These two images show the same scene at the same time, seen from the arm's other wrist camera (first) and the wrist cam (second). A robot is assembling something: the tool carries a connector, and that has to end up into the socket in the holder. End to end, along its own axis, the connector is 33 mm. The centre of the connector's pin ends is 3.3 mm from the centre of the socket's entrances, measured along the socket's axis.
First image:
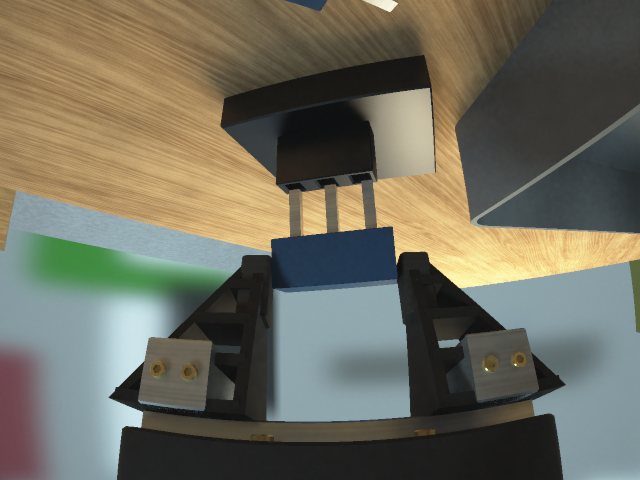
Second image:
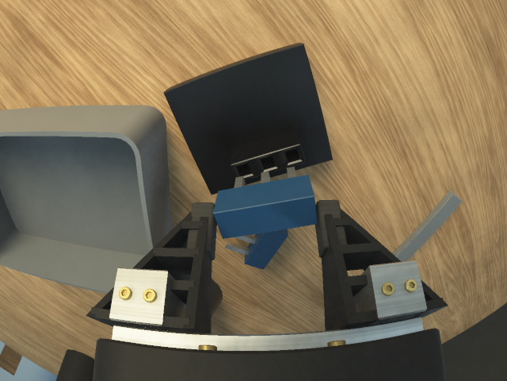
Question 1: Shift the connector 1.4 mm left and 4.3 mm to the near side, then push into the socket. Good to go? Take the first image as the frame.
Not yet. That move goes the wrong way. Tilt the connector's back end 2.0 degrees left, pivoting on its leading end. Turn it 5.6 degrees counterclockwise, as seen from its back end. Shift the connector 1.4 mm left and 4.3 mm to the far side. Then guide it straight in.
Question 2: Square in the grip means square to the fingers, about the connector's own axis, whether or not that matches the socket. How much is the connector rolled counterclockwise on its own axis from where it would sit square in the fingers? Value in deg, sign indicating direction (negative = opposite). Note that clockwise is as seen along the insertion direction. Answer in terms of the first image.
11.7
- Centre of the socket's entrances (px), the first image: (326, 183)
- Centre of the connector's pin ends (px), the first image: (330, 186)
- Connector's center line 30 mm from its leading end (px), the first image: (336, 278)
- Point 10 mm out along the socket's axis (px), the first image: (327, 210)
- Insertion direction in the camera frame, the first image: [-0.01, -0.97, 0.25]
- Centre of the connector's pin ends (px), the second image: (265, 175)
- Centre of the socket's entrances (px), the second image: (268, 163)
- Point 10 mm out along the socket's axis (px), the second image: (269, 174)
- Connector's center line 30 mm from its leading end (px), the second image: (266, 214)
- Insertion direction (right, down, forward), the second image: [0.00, -0.54, 0.84]
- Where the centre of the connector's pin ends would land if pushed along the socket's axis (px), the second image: (265, 172)
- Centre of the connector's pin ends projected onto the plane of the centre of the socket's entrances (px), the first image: (330, 177)
